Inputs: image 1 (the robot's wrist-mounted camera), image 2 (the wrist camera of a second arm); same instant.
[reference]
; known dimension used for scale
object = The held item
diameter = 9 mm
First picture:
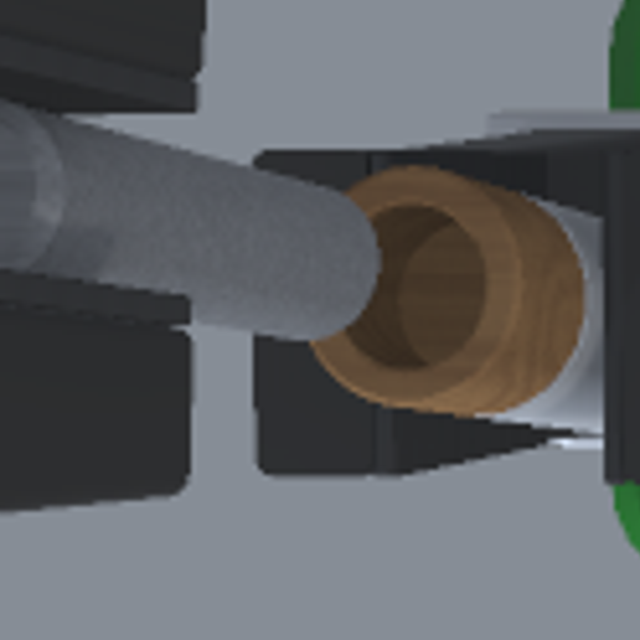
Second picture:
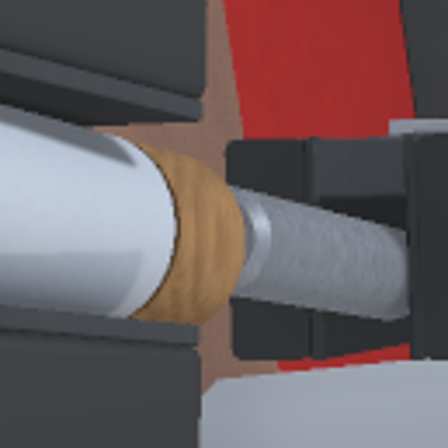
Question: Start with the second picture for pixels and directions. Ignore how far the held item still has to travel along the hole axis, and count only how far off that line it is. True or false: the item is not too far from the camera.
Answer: False
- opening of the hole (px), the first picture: [407, 286]
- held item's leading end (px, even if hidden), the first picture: [314, 264]
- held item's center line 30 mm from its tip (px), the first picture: [67, 210]
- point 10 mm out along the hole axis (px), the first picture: [340, 271]
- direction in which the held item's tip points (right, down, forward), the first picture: [0.29, 0.03, 0.96]
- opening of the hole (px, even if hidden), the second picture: [163, 245]
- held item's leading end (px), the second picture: [216, 238]
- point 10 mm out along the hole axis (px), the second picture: [218, 256]
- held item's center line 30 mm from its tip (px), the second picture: [355, 267]
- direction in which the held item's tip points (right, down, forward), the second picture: [-0.29, -0.02, -0.96]
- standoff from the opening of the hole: 10.3 mm
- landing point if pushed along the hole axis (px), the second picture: [159, 226]
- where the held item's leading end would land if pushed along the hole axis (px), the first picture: [383, 279]

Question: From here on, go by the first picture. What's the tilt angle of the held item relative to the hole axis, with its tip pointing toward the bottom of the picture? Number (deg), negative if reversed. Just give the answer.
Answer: 0
